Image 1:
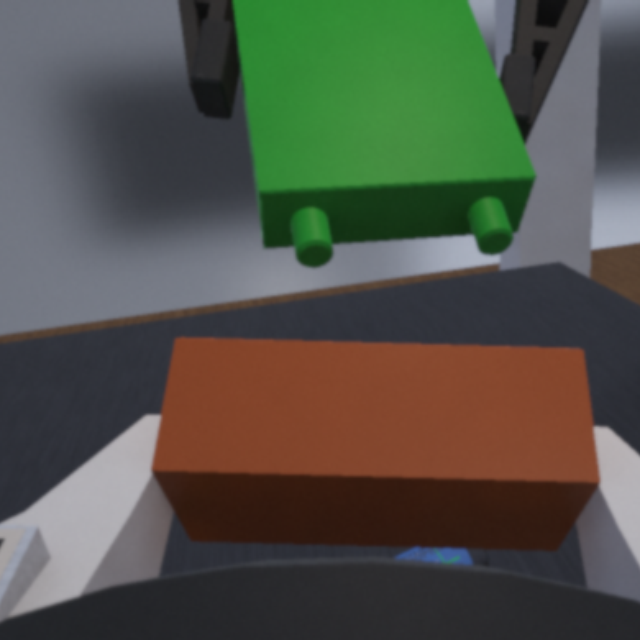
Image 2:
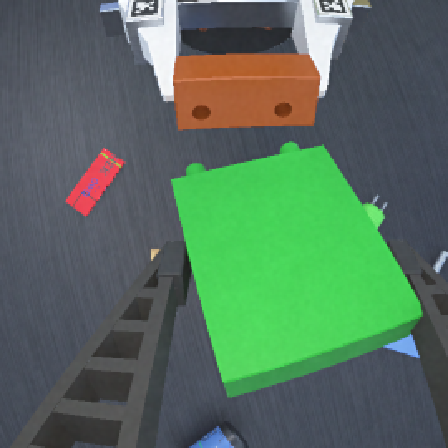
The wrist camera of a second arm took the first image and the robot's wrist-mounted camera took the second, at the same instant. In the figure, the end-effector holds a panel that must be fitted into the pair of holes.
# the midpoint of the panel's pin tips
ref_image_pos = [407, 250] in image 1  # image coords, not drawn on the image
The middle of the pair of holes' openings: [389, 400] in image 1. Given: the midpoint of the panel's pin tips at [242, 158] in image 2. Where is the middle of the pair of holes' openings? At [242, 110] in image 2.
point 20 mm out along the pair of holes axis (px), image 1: [391, 303]
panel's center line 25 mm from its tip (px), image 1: [383, 155]
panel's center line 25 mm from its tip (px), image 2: [265, 211]
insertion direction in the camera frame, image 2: [-0.10, -0.77, 0.63]
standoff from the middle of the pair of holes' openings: 31 mm
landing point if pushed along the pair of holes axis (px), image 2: [236, 109]
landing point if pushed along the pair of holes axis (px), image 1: [406, 397]
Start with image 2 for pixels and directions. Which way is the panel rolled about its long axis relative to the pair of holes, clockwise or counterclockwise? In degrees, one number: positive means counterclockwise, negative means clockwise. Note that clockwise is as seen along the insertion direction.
4
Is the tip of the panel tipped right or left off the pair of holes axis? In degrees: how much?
left, 11°
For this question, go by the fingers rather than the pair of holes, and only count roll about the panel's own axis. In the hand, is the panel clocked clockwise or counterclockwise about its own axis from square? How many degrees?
counterclockwise, 2°
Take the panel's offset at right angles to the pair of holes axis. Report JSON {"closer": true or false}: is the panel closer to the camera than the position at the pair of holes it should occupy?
{"closer": true}
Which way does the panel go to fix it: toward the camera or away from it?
Away from the camera, 1 mm.
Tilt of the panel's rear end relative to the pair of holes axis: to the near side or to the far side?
far side
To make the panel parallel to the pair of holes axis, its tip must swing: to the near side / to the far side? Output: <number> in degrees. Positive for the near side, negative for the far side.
-2
